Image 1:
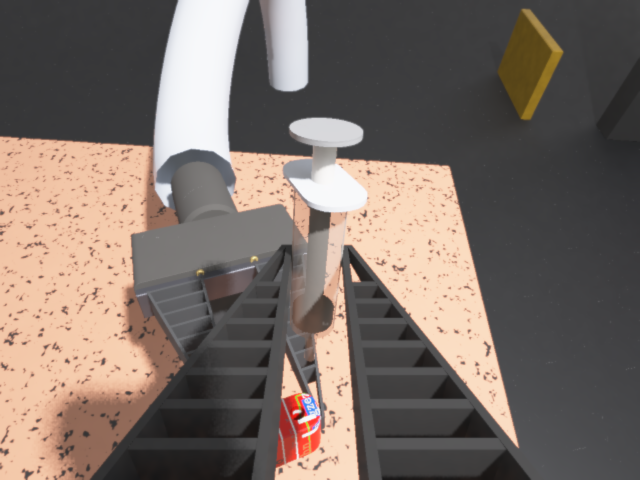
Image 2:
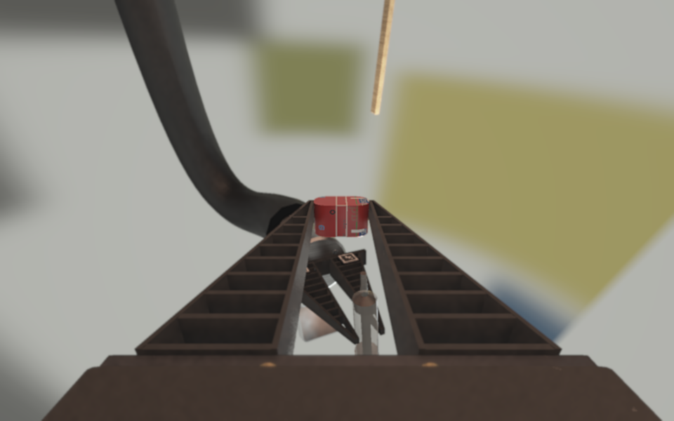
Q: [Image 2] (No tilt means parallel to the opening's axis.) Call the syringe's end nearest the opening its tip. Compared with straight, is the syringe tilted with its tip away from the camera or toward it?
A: It's tilted with its tip toward the camera.
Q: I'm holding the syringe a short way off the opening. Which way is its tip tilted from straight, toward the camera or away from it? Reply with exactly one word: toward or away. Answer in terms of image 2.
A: toward
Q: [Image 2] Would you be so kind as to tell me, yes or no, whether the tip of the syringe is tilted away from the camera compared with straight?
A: No
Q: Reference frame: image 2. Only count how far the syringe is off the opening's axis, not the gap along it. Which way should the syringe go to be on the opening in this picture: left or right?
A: left
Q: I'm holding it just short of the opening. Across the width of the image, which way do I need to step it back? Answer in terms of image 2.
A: To the left.
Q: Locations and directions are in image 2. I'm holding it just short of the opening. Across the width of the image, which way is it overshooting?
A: To the right.
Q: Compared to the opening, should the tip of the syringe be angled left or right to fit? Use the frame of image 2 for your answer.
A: Right.
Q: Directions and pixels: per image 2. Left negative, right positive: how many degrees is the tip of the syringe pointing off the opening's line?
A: -4°
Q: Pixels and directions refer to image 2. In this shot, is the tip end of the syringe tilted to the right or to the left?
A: It's tilted to the left.
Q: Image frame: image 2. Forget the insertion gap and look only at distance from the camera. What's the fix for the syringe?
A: Move it away from the camera.
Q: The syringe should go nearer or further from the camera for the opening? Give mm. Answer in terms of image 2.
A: Further, 2.2 mm.
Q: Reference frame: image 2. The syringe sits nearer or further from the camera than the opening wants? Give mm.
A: Nearer, 2.2 mm.
